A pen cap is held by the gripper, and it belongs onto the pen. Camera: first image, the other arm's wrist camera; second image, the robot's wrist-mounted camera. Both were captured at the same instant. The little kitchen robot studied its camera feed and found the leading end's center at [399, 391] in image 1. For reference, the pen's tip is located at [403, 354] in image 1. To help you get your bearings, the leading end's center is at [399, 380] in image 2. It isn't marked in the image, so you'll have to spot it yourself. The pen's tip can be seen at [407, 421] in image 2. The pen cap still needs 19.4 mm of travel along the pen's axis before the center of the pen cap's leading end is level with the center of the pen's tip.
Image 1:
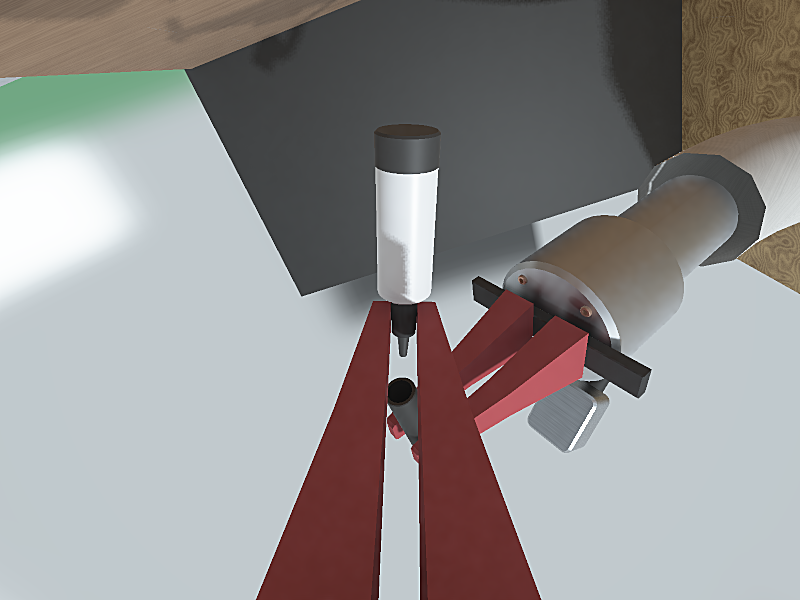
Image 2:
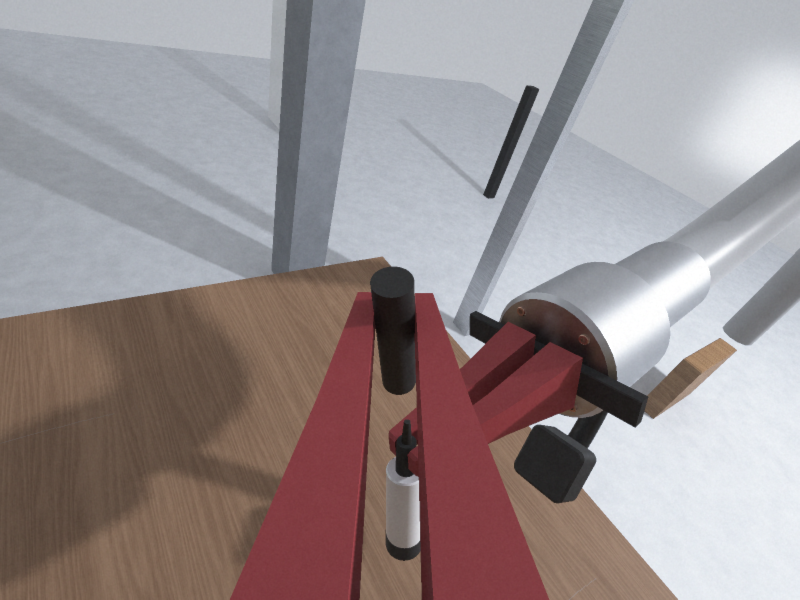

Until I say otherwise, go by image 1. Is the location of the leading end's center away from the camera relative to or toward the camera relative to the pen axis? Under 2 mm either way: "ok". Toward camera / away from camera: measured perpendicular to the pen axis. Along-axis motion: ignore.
Away
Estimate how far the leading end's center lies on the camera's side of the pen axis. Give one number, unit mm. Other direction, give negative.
-3.3
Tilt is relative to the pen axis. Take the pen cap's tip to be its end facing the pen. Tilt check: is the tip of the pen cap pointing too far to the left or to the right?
left
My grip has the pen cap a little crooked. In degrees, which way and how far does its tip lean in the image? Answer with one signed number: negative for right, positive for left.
15°
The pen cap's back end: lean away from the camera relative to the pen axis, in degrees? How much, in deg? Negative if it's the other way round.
16
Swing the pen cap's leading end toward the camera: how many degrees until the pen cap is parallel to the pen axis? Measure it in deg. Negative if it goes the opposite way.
-16
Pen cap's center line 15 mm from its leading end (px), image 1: [409, 410]
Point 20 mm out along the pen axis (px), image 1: [402, 399]
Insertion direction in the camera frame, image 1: [0.01, -0.85, -0.53]
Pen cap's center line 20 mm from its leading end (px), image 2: [396, 346]
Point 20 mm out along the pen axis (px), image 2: [408, 377]
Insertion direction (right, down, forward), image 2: [-0.01, 0.90, 0.43]
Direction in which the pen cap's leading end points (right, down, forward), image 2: [0.04, 0.68, 0.73]
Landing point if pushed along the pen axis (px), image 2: [398, 423]
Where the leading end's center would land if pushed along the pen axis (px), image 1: [400, 348]
